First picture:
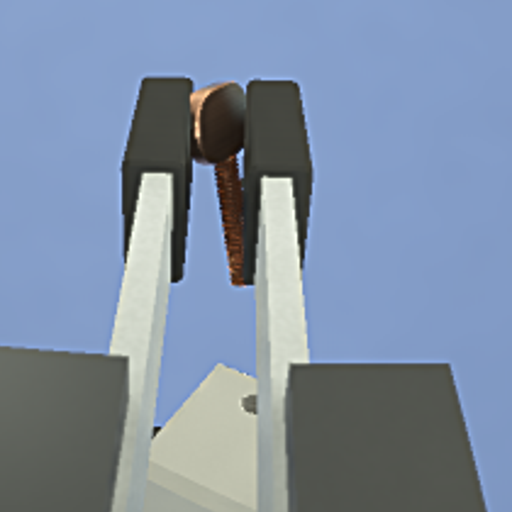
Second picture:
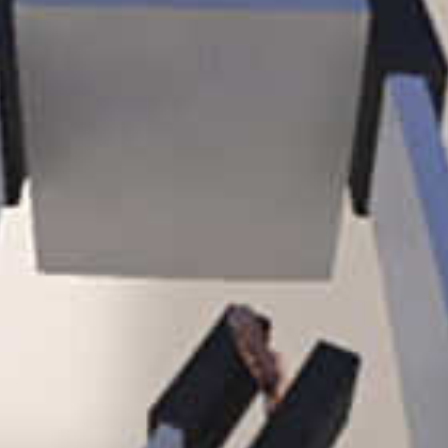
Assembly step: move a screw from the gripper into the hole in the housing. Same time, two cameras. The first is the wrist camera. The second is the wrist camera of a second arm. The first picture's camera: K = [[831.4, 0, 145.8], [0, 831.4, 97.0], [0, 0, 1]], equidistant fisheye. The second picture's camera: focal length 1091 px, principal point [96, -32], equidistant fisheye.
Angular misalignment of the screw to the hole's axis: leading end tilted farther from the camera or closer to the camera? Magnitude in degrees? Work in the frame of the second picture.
10° closer
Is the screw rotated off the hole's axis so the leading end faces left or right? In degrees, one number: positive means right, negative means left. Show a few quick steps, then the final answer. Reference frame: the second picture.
Leading end at [241, 315]
20 mm back along its center line: [269, 380]
If it were straight, that would be at [233, 398]
The difference has a component of 35.2 px right
At about 6.35 px/mm, that's 35.2 / 6.35 = 5.5 mm
Its back end leans asin(5.5 / 20) = 16° that way, so its leading end points left
=> -16
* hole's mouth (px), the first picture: [254, 403]
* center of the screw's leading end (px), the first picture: [243, 282]
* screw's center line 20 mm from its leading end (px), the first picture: [224, 157]
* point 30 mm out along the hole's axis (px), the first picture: [268, 267]
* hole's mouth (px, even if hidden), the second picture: [228, 166]
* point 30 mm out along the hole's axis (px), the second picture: [217, 319]
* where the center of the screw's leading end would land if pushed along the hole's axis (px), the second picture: [253, 175]
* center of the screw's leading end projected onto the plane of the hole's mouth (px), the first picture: [233, 402]
